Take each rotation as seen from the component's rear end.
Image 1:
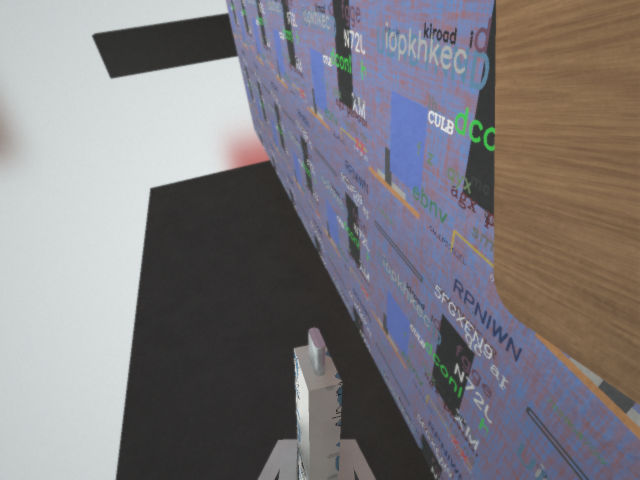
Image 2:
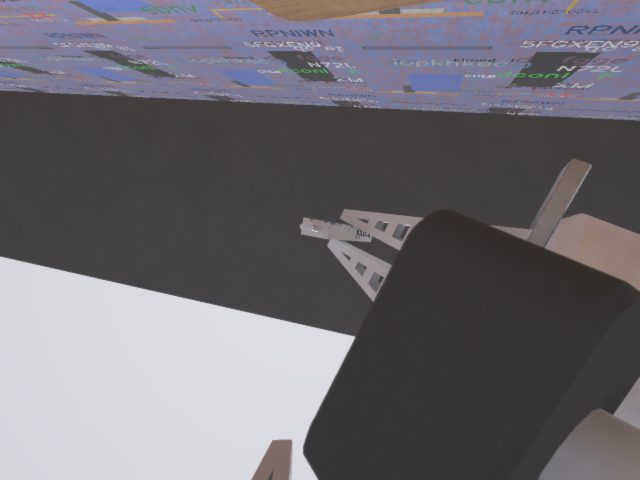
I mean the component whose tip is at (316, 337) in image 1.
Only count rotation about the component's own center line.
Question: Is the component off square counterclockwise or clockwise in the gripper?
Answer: clockwise
